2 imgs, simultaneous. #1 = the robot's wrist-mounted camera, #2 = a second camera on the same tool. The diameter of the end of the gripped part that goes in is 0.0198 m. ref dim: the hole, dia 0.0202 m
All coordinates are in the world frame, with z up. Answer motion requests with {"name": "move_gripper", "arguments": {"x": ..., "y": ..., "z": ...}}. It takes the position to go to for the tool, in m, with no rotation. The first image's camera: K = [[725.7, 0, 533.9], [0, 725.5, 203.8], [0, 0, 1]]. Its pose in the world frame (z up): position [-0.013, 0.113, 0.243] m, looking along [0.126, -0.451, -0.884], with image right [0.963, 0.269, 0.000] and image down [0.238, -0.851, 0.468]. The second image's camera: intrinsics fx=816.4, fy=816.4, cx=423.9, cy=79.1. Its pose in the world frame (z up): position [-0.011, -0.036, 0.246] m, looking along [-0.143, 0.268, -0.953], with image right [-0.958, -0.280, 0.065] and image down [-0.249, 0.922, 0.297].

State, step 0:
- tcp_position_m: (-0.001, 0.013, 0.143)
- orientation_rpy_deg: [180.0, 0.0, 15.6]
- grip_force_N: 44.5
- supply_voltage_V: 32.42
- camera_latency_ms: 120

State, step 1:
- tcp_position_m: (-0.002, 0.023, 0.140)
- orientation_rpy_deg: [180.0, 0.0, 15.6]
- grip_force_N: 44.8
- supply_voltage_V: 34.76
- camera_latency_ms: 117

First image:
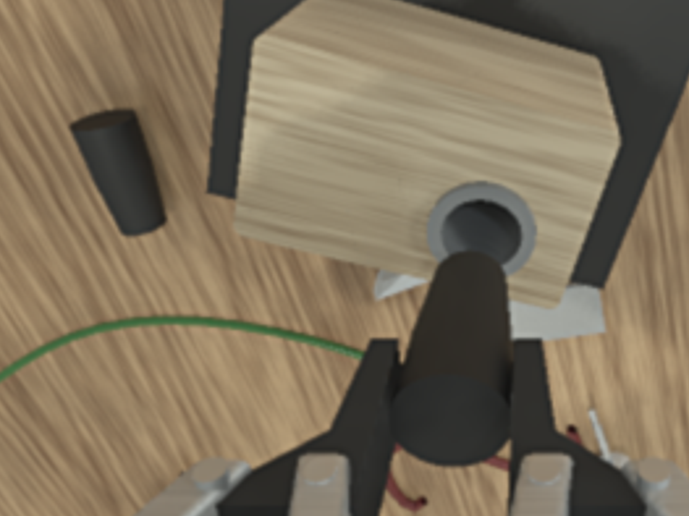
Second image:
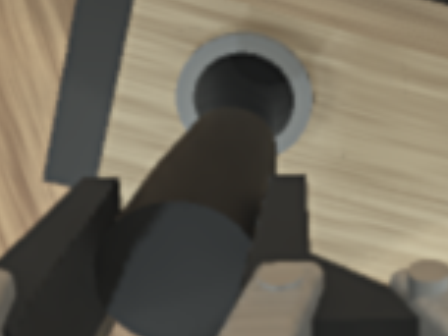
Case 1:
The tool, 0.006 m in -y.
{"name": "move_gripper", "arguments": {"x": -0.002, "y": 0.017, "z": 0.140}}
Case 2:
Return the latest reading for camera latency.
117 ms
